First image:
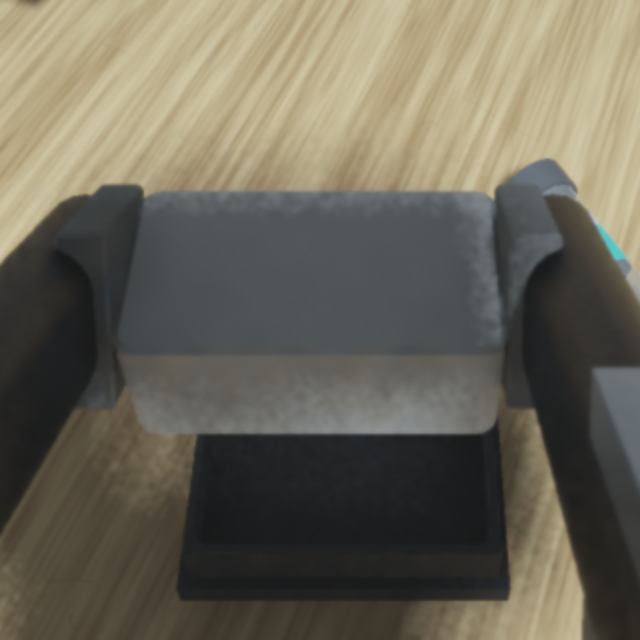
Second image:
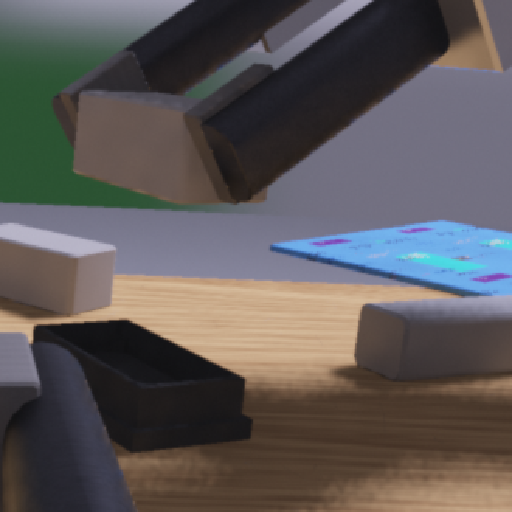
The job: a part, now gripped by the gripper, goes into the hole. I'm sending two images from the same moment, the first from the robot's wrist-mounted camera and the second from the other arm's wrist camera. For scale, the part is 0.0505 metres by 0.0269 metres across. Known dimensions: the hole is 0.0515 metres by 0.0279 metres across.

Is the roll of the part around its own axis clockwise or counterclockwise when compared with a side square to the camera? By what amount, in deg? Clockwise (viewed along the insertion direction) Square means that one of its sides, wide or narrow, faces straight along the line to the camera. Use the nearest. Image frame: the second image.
35° counterclockwise
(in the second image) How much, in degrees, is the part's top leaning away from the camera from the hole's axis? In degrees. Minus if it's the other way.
0
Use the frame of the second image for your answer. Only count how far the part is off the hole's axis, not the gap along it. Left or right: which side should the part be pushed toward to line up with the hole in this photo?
left
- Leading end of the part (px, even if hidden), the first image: (321, 352)
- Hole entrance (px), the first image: (344, 467)
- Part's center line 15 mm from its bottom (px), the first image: (316, 294)
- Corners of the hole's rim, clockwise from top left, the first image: (209, 397), (484, 397), (494, 545), (190, 545)
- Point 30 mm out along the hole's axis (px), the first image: (338, 380)
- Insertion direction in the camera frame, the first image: [0.00, 0.70, 0.72]
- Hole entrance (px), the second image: (133, 349)
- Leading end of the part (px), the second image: (164, 186)
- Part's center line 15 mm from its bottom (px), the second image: (169, 127)
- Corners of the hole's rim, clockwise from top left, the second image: (40, 325), (125, 319), (237, 375), (142, 384)
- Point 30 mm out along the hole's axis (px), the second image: (143, 237)
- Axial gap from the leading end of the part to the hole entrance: 43.6 mm
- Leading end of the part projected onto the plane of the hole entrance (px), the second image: (148, 350)
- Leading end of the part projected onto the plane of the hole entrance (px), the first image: (332, 485)
